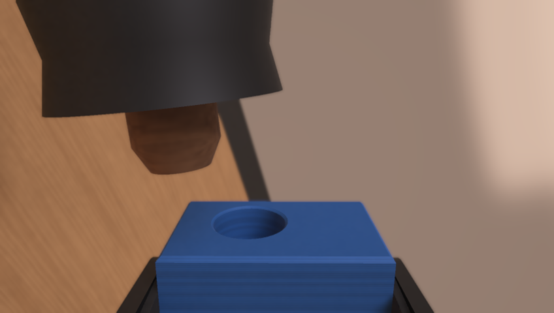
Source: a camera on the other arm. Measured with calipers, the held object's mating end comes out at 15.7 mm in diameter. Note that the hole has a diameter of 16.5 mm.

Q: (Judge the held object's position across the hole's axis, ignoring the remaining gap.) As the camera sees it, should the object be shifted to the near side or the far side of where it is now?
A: the far side

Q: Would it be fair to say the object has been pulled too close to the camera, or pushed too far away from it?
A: pulled

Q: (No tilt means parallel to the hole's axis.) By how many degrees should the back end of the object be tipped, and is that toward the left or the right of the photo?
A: 5°, toward the right.

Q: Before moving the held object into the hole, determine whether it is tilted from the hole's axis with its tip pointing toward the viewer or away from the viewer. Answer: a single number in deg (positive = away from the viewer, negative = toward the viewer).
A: -4

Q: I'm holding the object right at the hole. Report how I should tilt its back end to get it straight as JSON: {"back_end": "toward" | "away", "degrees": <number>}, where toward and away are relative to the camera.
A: {"back_end": "toward", "degrees": 4}

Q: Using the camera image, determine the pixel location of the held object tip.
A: (181, 166)

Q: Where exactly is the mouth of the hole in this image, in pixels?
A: (249, 220)

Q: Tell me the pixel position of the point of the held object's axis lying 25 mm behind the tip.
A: (158, 22)

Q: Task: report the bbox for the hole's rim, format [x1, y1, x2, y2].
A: [213, 206, 285, 237]

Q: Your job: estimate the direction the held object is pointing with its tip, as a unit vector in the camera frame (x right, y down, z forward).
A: [0.10, 0.97, 0.21]

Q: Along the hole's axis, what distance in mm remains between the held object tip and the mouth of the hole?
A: 17.6 mm

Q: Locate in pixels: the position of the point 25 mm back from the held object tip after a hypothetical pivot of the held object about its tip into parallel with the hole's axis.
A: (171, 20)

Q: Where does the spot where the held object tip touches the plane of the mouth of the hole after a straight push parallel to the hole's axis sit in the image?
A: (186, 252)
